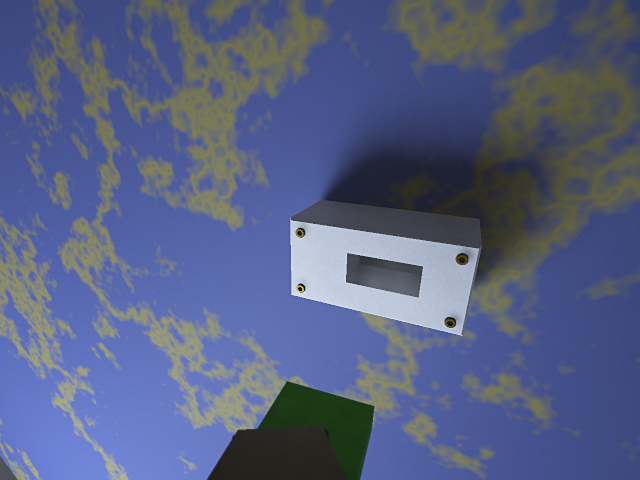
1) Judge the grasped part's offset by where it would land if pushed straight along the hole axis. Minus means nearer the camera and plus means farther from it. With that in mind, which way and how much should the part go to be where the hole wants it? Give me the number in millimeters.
-10 mm
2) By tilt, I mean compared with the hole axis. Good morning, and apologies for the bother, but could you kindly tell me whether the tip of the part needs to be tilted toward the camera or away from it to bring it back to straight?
Toward
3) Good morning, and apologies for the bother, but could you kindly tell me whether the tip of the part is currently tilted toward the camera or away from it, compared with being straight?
Away
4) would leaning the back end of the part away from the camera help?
yes
